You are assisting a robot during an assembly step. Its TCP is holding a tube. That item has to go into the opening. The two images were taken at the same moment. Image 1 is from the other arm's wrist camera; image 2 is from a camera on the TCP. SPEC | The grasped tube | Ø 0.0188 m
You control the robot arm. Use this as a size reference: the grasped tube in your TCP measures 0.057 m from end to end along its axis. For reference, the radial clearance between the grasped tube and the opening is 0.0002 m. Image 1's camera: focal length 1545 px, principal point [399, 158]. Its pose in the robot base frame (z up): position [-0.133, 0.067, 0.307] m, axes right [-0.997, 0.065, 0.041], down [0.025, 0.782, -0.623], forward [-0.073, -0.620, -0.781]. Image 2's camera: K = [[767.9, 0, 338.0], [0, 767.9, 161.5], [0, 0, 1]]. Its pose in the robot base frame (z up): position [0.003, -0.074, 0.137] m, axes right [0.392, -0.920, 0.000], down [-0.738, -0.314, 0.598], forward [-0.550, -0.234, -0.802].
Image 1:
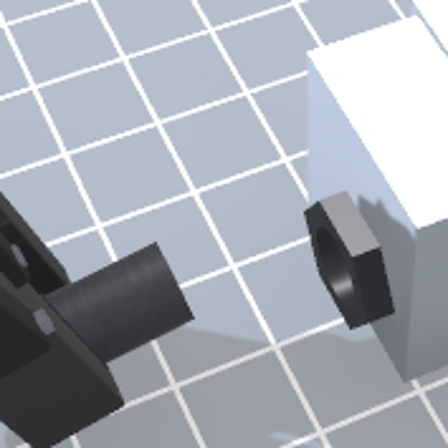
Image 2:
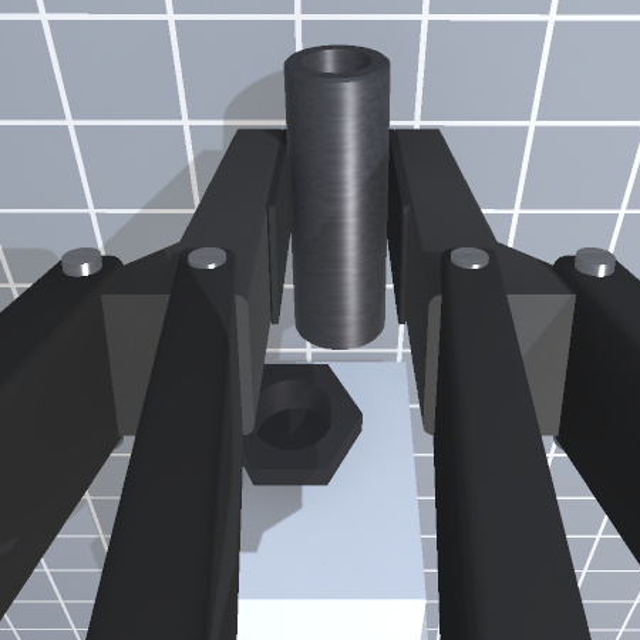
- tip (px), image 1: [175, 280]
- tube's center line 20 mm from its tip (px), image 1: [90, 322]
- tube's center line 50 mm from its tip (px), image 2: [337, 96]
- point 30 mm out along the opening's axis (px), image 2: [287, 327]
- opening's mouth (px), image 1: [334, 266]
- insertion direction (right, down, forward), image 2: [0.00, 0.80, 0.60]
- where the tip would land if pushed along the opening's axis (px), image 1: [313, 228]
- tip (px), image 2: [339, 319]
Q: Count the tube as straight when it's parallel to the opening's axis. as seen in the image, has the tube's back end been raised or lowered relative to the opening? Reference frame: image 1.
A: it's been lowered.
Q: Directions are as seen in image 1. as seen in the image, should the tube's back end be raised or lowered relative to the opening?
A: it should be raised.
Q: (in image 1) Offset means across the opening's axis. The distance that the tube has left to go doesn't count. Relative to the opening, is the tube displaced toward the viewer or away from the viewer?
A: Away from the viewer
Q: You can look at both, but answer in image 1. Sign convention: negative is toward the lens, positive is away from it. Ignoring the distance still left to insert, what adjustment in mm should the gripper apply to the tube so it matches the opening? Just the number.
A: -5.7
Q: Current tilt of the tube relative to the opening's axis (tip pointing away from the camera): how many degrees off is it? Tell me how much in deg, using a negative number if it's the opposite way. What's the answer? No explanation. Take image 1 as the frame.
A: -8.1
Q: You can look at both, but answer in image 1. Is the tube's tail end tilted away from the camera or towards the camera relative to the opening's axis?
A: away
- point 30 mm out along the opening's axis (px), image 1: [207, 315]
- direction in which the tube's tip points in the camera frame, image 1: [0.88, -0.44, 0.18]
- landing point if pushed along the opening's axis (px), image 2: [339, 414]
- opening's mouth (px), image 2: [292, 413]
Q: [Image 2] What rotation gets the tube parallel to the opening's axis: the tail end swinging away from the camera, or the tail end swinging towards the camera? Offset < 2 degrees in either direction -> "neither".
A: towards
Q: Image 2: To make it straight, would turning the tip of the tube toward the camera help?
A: No
